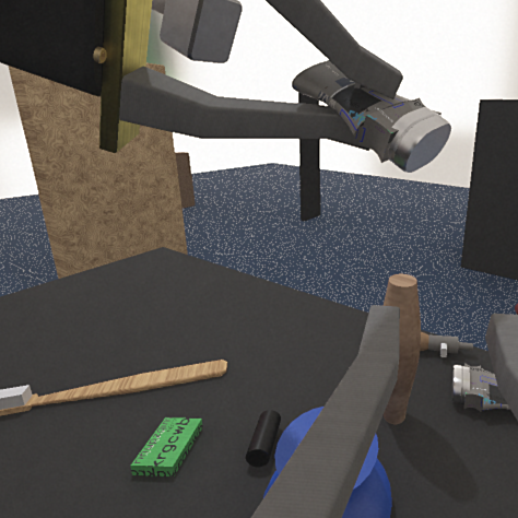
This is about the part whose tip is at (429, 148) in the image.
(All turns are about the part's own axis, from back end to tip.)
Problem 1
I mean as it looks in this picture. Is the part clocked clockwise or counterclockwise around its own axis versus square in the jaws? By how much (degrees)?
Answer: 16° counterclockwise
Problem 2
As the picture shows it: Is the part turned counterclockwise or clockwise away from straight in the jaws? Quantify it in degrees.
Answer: 16° counterclockwise
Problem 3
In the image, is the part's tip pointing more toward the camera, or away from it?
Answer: Toward
